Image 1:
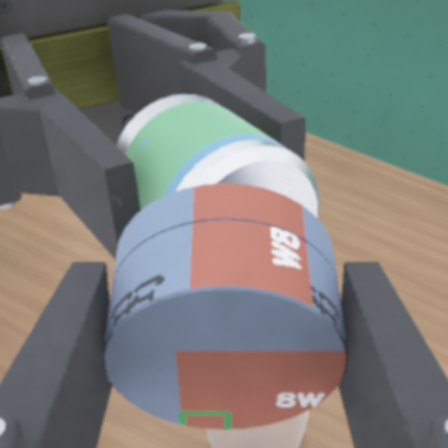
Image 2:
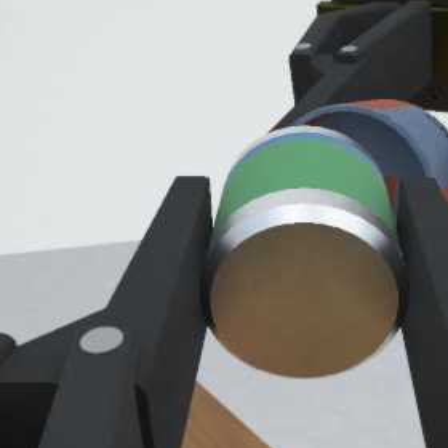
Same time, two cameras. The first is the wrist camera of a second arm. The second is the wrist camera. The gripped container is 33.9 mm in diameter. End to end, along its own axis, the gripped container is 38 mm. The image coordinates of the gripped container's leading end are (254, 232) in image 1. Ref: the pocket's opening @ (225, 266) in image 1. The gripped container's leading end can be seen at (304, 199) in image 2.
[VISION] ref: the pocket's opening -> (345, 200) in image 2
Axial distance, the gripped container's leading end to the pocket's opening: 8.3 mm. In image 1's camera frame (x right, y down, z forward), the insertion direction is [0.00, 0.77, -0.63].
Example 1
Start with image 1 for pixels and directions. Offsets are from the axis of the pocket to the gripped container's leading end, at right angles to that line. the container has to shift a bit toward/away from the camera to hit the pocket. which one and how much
away, 1 mm
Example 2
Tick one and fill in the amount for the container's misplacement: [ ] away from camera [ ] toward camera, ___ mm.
Toward camera, 1 mm
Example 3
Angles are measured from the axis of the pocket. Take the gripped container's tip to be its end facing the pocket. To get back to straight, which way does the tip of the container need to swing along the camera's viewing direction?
Away from the camera
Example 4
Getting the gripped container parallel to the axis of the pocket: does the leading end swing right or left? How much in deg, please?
Left, 28°
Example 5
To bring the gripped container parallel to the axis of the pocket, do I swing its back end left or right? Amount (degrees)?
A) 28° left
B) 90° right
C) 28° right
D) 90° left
C
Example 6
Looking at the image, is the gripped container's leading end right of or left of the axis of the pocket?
Right
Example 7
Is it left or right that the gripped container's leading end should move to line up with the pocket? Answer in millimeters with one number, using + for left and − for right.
+6
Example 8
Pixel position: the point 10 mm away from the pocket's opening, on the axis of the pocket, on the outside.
(225, 229)
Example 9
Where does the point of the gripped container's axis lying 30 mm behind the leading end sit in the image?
(190, 176)
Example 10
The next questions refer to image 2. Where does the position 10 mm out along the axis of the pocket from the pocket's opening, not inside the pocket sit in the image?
(325, 209)
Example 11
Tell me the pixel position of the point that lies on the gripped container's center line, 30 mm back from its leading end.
(304, 277)
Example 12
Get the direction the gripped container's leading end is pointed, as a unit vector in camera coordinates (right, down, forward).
[0.01, -0.47, 0.88]
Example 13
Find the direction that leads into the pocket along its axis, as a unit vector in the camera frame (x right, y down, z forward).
[0.47, -0.20, 0.86]
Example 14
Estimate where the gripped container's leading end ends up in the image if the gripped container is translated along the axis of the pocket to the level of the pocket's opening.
(322, 193)
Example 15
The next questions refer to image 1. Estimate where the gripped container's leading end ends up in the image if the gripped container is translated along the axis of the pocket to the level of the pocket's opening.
(255, 263)
